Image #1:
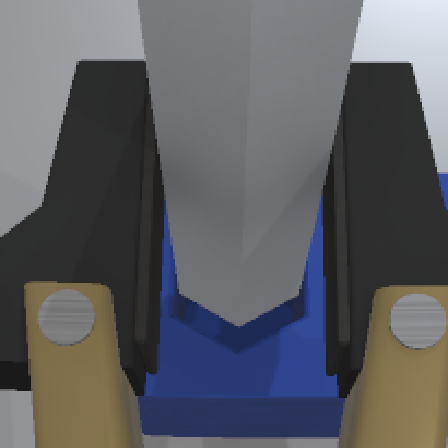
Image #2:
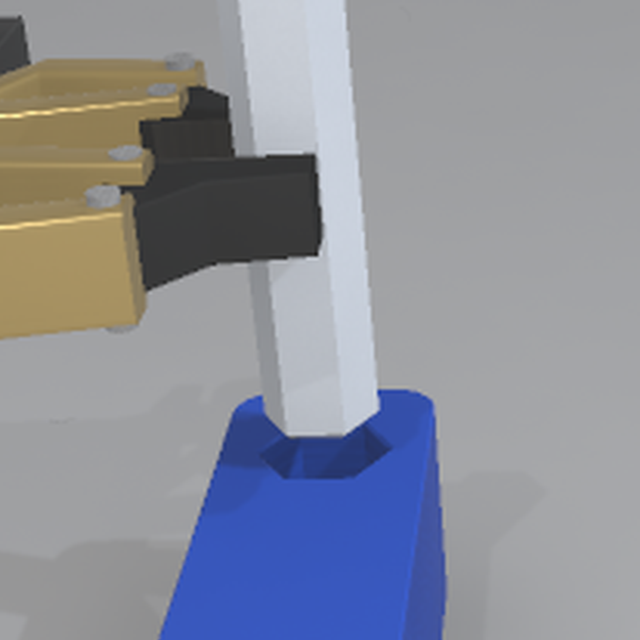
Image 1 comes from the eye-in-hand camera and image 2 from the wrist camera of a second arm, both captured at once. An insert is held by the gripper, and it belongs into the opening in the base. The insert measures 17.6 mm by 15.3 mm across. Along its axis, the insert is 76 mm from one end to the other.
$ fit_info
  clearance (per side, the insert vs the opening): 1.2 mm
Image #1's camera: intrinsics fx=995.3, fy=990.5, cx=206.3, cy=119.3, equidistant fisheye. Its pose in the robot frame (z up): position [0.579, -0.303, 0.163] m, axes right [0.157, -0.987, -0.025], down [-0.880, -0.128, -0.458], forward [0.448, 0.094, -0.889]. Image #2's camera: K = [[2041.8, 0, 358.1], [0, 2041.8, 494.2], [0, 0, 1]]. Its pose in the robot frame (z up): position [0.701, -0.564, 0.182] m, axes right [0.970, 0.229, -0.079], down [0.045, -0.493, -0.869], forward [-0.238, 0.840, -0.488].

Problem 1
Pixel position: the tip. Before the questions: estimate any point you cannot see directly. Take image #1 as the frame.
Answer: (239, 263)
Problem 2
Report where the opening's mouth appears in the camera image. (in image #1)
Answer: (239, 278)
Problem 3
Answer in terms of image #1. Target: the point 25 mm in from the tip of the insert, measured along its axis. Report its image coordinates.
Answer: (242, 188)
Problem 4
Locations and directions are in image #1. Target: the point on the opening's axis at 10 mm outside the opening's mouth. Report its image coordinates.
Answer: (239, 253)
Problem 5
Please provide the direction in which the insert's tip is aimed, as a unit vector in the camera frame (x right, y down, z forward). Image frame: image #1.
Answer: [0.02, 0.46, 0.89]
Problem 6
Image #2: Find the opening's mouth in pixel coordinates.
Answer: (324, 449)
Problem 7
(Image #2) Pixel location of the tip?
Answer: (322, 416)
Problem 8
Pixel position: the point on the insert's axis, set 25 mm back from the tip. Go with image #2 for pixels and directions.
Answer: (307, 265)
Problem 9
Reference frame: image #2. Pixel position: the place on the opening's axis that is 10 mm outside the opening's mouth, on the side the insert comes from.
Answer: (318, 391)
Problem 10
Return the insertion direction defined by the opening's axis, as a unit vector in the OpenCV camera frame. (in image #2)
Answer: [0.08, 0.87, 0.49]
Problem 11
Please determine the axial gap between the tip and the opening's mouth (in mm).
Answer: 5.7 mm
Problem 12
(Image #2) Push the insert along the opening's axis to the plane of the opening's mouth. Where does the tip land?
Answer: (325, 449)
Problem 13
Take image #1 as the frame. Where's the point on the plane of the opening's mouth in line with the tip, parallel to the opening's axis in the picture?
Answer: (239, 277)
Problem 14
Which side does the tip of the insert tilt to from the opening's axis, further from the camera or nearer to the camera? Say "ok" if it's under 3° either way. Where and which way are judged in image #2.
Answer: ok
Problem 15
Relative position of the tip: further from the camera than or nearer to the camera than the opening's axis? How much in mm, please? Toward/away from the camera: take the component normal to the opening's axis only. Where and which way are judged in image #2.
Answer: 0.0 mm
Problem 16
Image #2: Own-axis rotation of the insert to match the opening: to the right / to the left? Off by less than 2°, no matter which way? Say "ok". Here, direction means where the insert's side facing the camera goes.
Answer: ok
